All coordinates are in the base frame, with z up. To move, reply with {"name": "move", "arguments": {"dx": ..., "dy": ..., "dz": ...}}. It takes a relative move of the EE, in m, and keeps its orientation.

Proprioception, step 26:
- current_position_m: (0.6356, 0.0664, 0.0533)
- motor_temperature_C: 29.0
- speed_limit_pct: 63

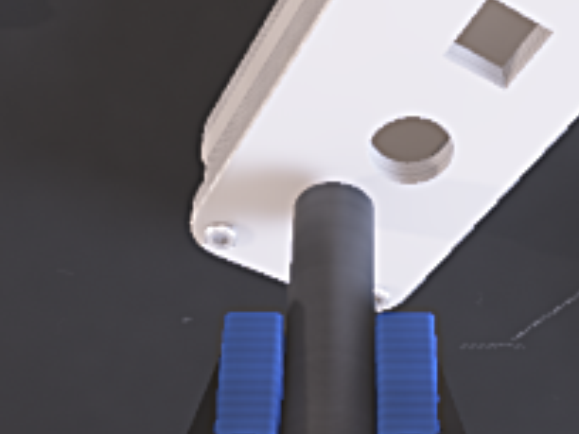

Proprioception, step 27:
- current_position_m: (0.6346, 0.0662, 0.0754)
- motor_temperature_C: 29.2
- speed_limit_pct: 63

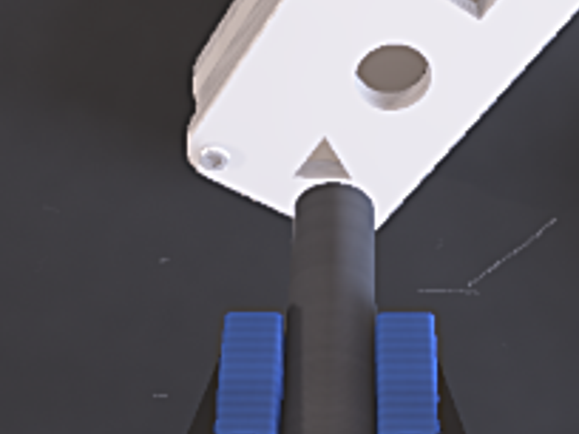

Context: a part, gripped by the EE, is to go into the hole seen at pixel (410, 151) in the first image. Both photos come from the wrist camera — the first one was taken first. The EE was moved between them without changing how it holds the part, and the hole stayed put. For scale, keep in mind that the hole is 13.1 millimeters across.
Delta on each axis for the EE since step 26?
(-0.0010, -0.0002, 0.0221)
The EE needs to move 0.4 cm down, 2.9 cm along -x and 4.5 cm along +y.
{"name": "move", "arguments": {"dx": -0.0290, "dy": 0.0450, "dz": -0.0040}}
